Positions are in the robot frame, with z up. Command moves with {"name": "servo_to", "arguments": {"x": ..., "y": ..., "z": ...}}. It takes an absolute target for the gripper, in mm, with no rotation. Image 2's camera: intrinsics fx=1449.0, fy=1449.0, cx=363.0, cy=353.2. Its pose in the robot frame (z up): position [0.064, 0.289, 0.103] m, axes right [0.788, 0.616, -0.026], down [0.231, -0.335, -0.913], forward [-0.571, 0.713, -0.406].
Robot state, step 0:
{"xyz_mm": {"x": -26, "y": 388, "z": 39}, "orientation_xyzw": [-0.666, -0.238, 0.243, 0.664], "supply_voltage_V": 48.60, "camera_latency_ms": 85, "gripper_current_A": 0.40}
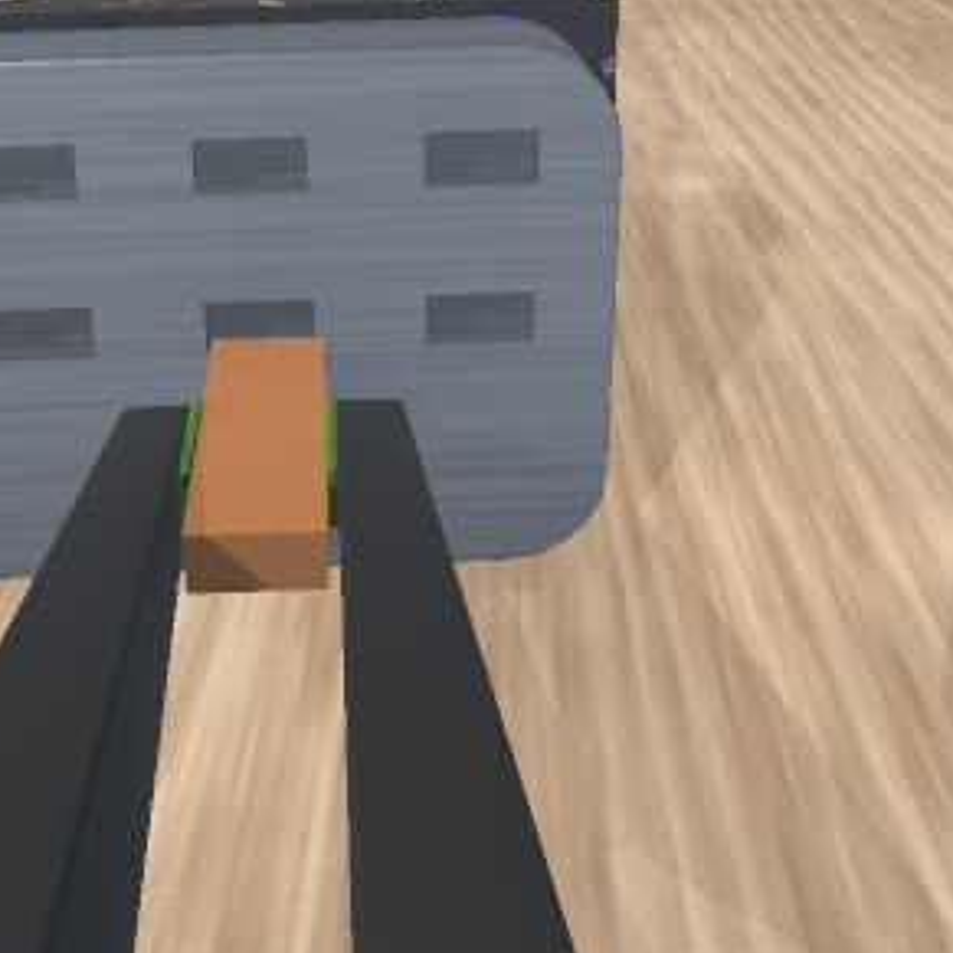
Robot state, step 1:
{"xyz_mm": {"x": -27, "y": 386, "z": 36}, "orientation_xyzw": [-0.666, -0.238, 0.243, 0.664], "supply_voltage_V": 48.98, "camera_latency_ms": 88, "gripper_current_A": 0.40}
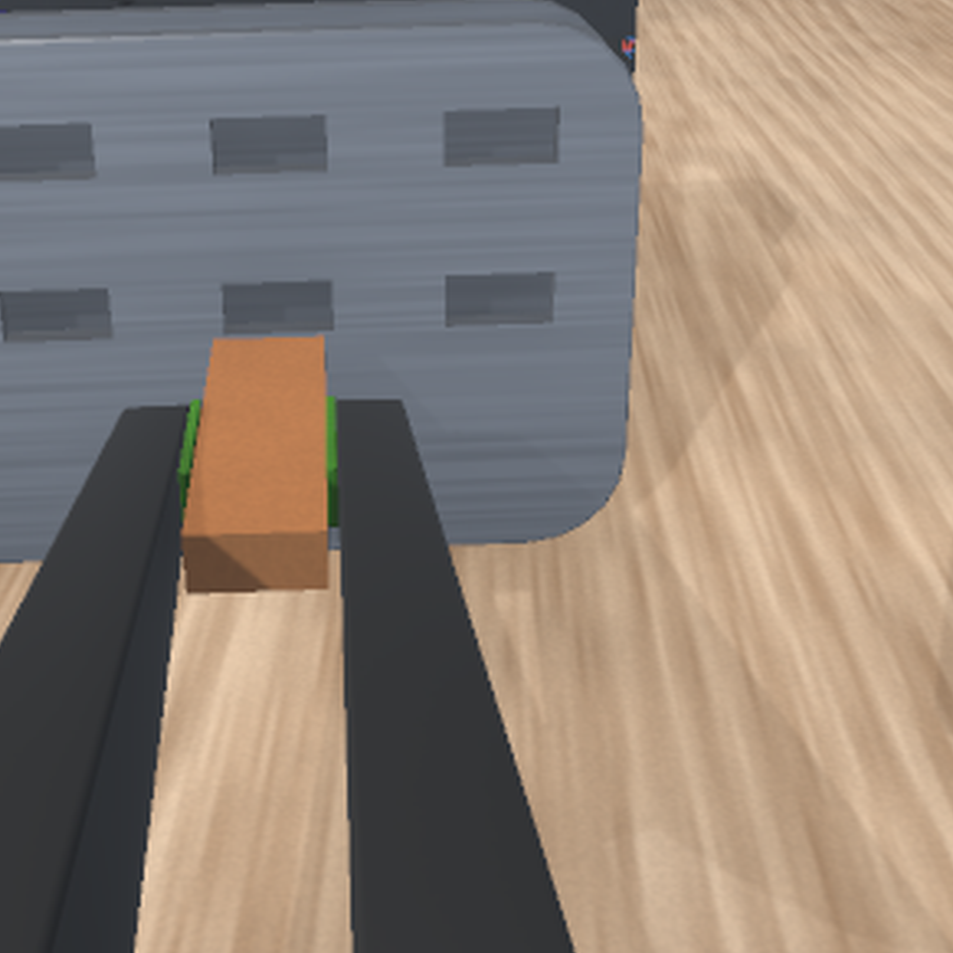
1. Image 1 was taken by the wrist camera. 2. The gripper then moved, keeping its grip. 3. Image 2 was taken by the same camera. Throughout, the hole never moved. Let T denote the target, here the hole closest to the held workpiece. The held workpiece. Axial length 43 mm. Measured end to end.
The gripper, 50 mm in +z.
{"name": "servo_to", "arguments": {"x": -27, "y": 386, "z": 86}}
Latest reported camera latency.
88 ms
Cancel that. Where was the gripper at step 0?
{"x": -26, "y": 388, "z": 39}
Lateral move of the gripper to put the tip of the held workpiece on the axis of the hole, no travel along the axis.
{"name": "servo_to", "arguments": {"x": -26, "y": 386, "z": 38}}
